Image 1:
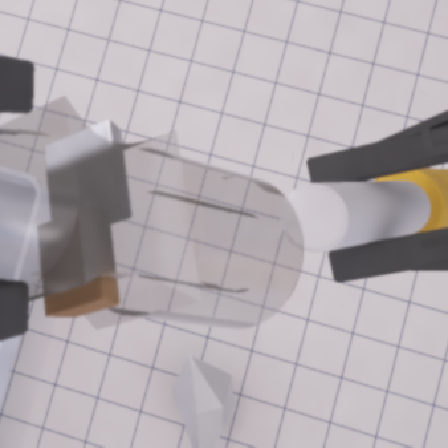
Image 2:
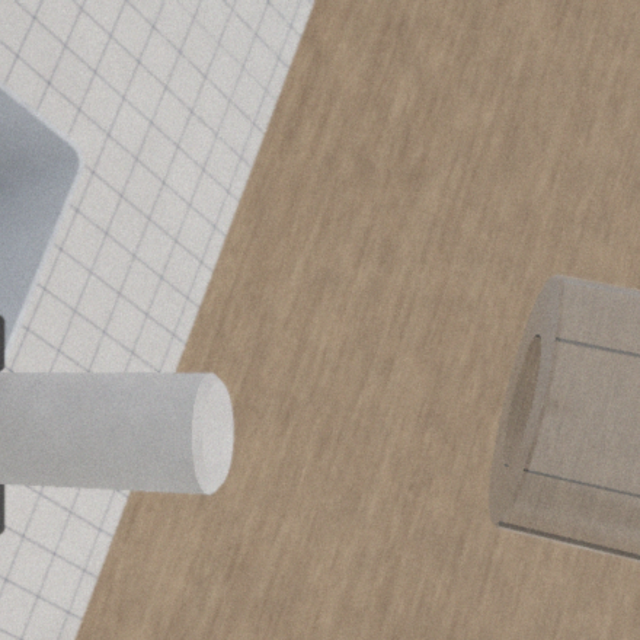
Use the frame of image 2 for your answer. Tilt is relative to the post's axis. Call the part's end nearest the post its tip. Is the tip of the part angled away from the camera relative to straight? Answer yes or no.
no
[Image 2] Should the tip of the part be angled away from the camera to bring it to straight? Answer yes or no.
yes
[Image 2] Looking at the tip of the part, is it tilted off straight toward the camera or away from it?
Toward
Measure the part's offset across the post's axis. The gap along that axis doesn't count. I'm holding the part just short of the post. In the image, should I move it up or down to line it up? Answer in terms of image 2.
down
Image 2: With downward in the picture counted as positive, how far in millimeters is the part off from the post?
-3.6 mm
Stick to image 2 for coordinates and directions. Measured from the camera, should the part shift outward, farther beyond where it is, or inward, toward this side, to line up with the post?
Inward
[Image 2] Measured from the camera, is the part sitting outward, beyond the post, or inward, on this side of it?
Outward
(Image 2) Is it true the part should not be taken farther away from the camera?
Yes
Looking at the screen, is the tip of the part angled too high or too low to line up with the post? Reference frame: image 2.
Too high
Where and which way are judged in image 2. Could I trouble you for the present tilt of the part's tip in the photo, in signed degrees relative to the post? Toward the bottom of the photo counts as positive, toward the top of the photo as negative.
-12°
